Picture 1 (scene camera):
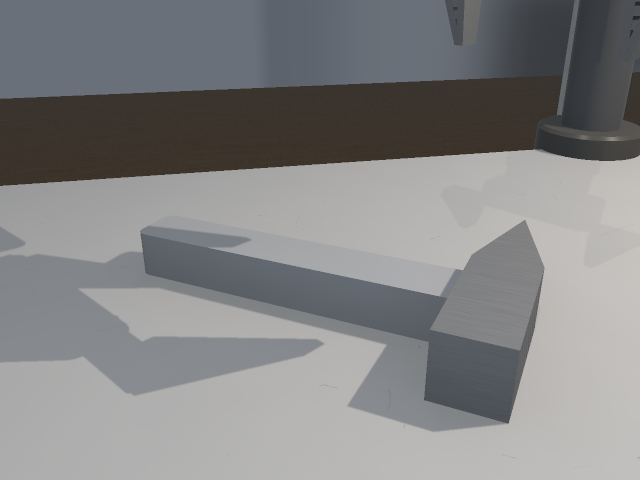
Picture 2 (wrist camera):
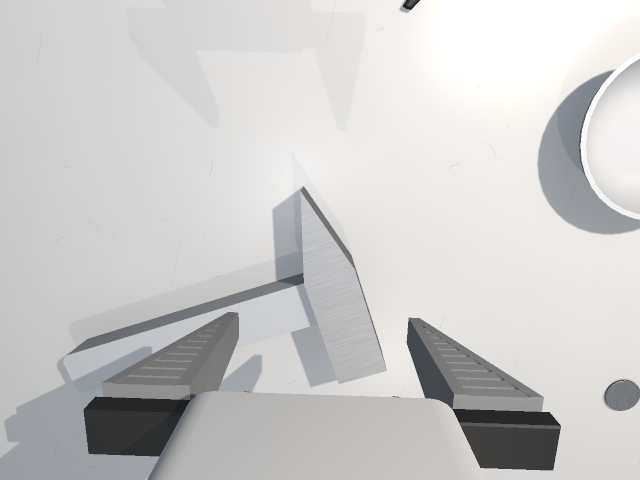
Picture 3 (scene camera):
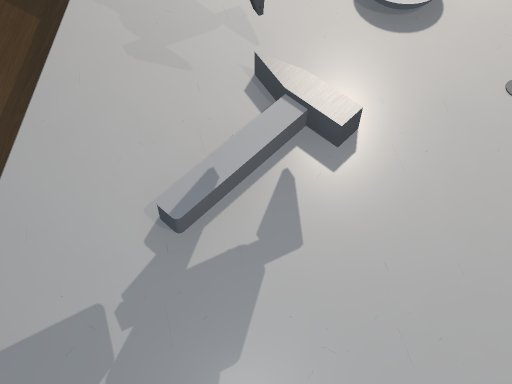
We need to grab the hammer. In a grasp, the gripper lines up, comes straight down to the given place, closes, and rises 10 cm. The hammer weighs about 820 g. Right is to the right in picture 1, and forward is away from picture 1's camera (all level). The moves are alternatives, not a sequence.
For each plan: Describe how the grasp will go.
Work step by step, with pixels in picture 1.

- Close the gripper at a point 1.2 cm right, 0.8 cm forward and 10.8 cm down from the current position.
Open fingertips: [468, 261] and [592, 304]
Their height above the table: 1.3 cm
Way in: clear.
The fingers overlap it by 1.9 cm from their tips.
Width at the pads: 2.2 cm
Once gripped, the pads press on it about 15° from head-on.
Weight: about 820 g
Center of mass: [475, 308], 4.4 cm horizontally from the middle of where it's gripped
That's more twist than the pads can resist.
Answer: It swings in the fingers, since they grip too far from its center of mass.

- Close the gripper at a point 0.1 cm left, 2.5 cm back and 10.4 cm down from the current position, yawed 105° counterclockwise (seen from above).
Open fingertips: [501, 347] and [535, 279]
Their height above the table: 1.6 cm
Way in: a finger hits the hammer at [530, 245].
Answer: A finger hits the hammer on the way in.
